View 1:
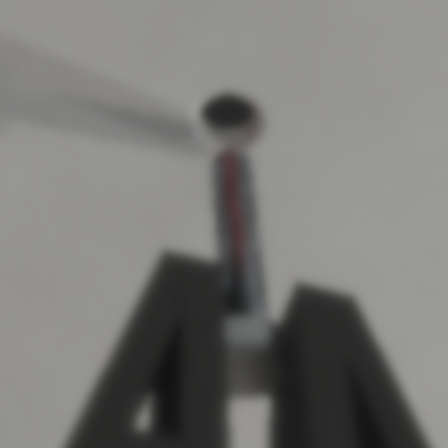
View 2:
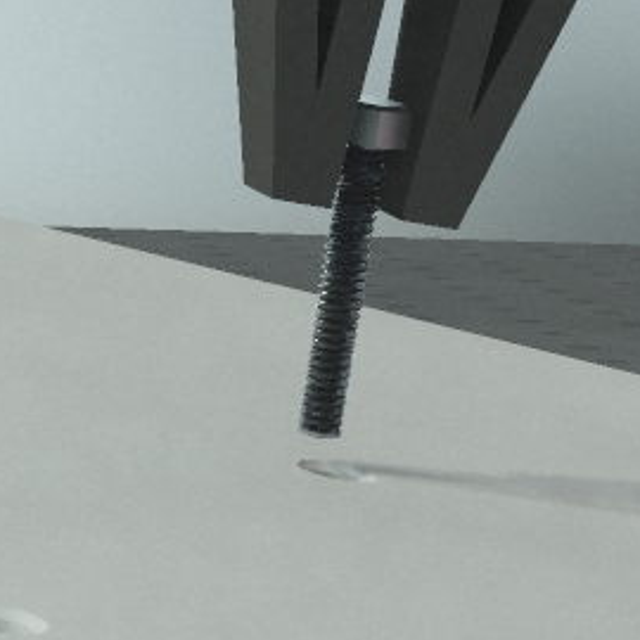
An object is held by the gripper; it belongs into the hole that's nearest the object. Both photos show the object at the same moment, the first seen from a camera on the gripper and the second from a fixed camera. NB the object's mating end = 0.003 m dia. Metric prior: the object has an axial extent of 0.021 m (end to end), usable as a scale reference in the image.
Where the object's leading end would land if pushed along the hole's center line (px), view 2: (312,461)

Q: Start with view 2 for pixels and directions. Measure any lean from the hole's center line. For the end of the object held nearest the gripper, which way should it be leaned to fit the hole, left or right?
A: right

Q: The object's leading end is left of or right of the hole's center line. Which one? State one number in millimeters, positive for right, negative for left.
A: -1.6

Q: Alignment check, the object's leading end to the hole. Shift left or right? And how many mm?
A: Right, 1.6 mm
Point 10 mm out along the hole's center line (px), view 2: (368,316)
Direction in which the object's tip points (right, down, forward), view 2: [-0.17, 0.96, 0.23]
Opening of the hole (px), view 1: (227,122)
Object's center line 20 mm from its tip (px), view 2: (369,119)
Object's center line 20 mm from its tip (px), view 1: (248,360)
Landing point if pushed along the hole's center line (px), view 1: (231,147)
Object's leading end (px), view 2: (318,433)
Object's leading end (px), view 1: (231,163)

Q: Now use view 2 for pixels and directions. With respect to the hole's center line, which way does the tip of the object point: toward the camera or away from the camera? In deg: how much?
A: Away, 1°

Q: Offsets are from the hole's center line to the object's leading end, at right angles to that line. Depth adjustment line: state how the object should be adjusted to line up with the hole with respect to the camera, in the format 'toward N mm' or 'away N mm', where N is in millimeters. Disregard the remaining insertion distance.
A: toward 1.4 mm

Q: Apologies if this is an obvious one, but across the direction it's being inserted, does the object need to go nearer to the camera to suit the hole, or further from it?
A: nearer
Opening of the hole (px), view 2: (337,471)
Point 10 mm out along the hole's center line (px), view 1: (228,211)

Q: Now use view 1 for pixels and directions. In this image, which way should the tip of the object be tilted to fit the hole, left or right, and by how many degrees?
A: Right, 2 degrees
